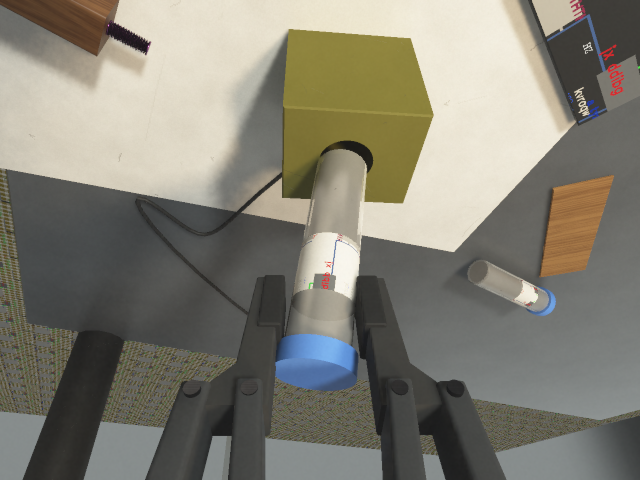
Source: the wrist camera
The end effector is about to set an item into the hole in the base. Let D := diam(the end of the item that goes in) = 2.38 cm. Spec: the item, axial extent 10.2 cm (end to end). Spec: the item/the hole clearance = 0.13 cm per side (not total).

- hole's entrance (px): x=345, y=162
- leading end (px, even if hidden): x=342, y=167
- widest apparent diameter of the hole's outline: 55 px
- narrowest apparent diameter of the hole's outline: 42 px
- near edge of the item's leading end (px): x=340, y=149
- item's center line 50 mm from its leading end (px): x=330, y=250
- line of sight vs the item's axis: 42 deg
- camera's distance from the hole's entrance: 20.2 cm
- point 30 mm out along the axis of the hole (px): x=349, y=208
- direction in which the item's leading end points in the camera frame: [0.13, -0.78, 0.61]
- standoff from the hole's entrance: 2.2 mm
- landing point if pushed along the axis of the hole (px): x=341, y=164
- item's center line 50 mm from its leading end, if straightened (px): x=347, y=251
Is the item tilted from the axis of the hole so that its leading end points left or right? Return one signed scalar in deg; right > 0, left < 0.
8
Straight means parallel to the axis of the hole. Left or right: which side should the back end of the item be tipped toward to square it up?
Right
